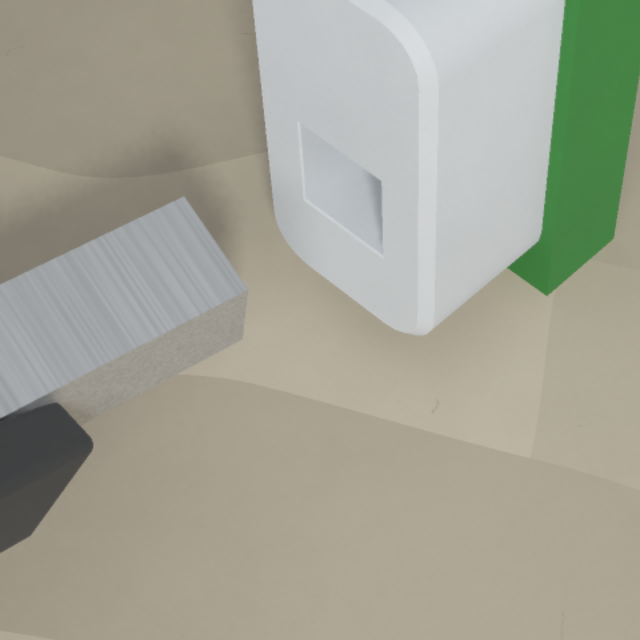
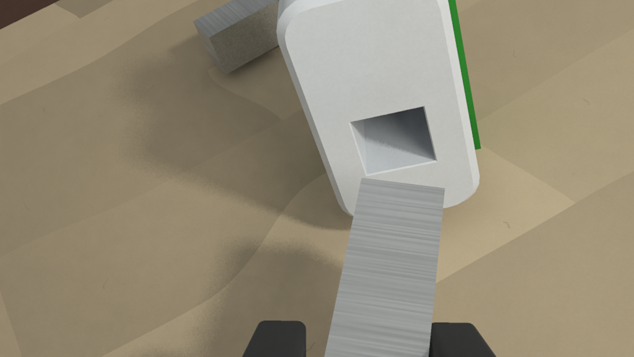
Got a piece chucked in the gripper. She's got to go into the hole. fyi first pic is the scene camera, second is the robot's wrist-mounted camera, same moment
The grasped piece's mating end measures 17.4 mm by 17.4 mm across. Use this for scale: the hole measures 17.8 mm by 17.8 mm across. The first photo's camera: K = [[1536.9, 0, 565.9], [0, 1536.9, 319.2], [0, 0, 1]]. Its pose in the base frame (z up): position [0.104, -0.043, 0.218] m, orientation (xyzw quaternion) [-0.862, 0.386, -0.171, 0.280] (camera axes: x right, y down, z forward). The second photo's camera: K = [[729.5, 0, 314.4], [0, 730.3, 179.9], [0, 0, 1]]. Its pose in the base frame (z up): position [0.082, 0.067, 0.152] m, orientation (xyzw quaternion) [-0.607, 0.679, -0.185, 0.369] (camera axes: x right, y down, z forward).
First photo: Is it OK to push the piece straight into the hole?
No. Swing the piece's tail end 8.9° toward the bottom of the picture and 6.8° nearer to the camera, pivoting on its leading end. Roll it 15.1° anticlockwise, as seen from its tail end. Move the piece 2 mm toward the bottom of the picture and 3 mm further from the camera. Then slide it straight in.
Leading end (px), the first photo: (214, 269)
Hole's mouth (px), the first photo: (340, 191)
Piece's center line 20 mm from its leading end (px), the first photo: (92, 331)
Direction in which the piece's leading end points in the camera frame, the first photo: [0.78, -0.46, 0.43]
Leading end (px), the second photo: (400, 210)
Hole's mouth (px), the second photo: (394, 142)
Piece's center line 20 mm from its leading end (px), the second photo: (388, 285)
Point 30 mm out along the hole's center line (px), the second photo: (403, 232)
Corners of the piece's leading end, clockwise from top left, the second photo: (361, 177), (445, 188), (436, 240), (359, 230)
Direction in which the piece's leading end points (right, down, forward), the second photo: [0.19, -0.72, 0.67]
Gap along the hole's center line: 26 mm
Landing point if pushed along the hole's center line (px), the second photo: (392, 132)
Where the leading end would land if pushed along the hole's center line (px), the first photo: (341, 177)
